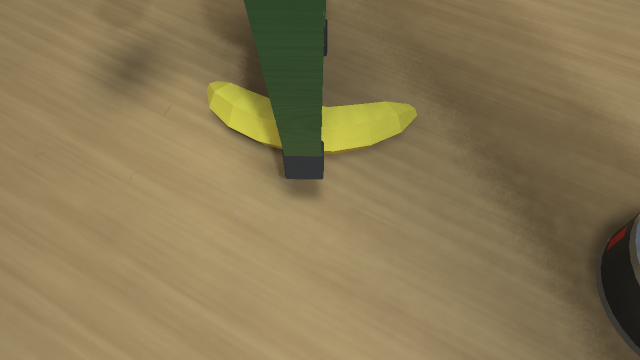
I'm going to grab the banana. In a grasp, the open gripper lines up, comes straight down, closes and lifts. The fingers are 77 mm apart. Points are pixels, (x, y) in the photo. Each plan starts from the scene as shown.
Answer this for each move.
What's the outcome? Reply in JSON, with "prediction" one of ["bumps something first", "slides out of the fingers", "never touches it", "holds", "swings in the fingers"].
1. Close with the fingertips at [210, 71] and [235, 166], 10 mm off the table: {"prediction": "slides out of the fingers"}
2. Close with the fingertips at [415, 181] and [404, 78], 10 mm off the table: {"prediction": "slides out of the fingers"}
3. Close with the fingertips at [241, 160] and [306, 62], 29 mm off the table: {"prediction": "never touches it"}
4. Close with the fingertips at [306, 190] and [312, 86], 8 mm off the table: {"prediction": "holds"}
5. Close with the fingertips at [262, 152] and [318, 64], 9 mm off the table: {"prediction": "holds"}
